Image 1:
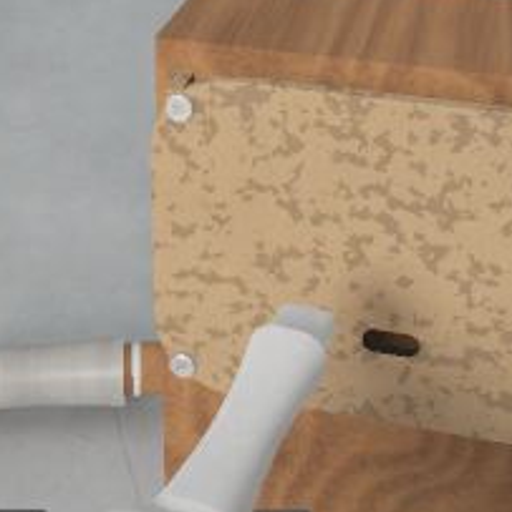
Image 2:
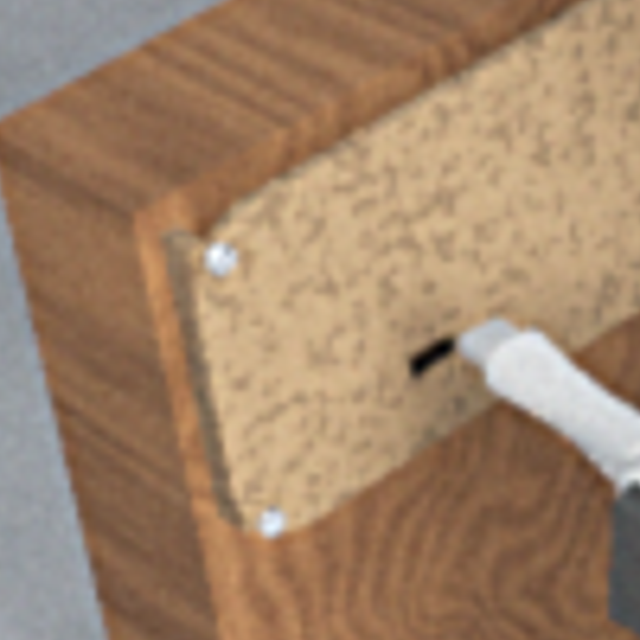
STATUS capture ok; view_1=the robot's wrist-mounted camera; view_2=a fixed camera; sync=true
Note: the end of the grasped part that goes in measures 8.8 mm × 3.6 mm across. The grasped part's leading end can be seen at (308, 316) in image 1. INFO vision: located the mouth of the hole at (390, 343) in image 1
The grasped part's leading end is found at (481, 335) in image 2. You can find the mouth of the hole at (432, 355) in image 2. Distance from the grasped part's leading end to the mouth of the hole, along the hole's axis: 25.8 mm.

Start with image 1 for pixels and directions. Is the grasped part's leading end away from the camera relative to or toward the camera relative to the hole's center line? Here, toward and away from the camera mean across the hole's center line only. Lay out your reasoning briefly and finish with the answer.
Image 1: leading end at (308, 316), hole at (390, 343)
Image 2: leading end at (481, 335), hole at (432, 355)
Let g be the gap along the axis, d the offset away from image 1's camera, and s the offset to the right in image 1
s ≈ -13.2 mm
In image 1 it looks -0.6 mm out along the axis: 0.61 g + 0.79 d + 0.04 s = -0.6
In image 2 it looks -6.4 mm across the axis (down is positive): 0.75 d - 0.66 s = -6.4
Solving: g = 26.0 mm, d = -20.1 mm
Answer: toward

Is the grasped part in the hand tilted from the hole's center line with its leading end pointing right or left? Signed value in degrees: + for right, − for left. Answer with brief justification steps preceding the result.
Leading end at (308, 316)
30 mm back along its center line: (232, 460)
If it were straight, that would be at (258, 465)
The difference has a component of 26.7 px left
At about 8.32 px/mm, that's 26.7 / 8.32 = 3.2 mm
Its back end leans asin(3.2 / 30) = 6° that way, so its leading end points right
Answer: 6
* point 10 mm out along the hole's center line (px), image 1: (382, 381)
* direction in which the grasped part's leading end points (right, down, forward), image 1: [0.34, -0.35, 0.87]
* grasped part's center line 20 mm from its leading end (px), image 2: (560, 394)
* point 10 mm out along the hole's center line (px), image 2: (473, 379)
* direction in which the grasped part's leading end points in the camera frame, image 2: [-0.63, -0.46, 0.63]
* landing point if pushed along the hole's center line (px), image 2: (370, 271)
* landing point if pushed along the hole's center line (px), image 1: (340, 223)

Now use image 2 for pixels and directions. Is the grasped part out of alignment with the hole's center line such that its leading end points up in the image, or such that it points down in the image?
up

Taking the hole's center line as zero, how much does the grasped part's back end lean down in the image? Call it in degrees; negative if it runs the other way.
5
